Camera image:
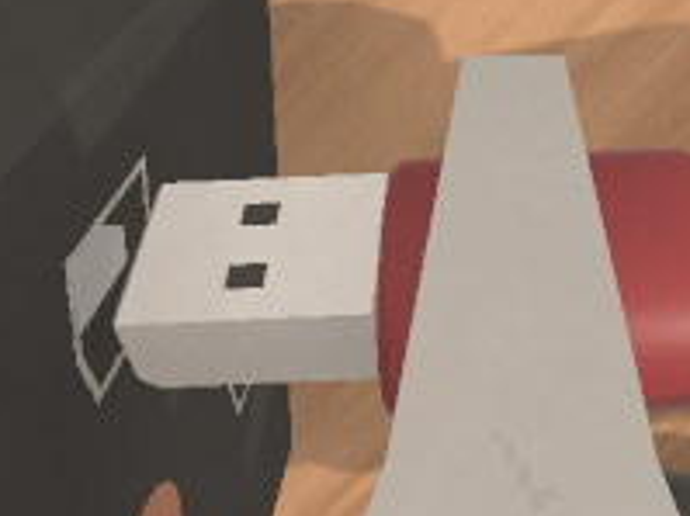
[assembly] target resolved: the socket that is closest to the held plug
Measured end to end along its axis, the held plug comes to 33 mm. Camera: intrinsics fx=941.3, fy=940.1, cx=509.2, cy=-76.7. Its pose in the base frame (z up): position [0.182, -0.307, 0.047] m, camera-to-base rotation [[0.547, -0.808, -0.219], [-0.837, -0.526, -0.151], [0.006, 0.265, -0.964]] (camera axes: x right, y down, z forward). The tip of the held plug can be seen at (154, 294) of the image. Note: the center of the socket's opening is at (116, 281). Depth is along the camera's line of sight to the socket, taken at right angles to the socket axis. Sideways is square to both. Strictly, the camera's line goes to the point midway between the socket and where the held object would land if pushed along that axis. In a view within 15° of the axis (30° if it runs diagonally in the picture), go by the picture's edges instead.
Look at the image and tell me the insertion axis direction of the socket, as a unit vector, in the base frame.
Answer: [-0.53, 0.85, 0.00]
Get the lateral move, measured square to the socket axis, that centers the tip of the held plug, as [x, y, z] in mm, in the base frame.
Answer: [0.4, 0.3, -0.4]
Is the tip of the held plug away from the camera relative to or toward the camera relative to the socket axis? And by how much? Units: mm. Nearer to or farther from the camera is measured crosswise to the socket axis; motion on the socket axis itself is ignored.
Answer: 0.0 mm
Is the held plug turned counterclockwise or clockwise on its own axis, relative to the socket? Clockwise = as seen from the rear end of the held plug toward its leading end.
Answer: counterclockwise
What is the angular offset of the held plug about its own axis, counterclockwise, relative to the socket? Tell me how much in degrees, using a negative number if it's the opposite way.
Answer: 19
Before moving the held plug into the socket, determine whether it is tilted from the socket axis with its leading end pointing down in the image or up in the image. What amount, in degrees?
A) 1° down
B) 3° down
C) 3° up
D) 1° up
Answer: B
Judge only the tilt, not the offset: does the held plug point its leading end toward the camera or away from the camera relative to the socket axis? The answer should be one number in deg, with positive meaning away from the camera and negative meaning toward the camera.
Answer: 2
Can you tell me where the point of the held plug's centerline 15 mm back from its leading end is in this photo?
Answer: (452, 281)
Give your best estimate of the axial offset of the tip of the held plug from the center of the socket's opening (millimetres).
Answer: 2.0
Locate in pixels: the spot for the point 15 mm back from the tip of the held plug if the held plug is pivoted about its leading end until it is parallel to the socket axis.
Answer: (452, 298)
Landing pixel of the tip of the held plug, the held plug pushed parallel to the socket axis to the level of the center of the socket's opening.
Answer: (114, 294)
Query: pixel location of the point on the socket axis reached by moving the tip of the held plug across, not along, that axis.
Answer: (156, 281)
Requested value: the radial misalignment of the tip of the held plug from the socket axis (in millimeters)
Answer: 0.6
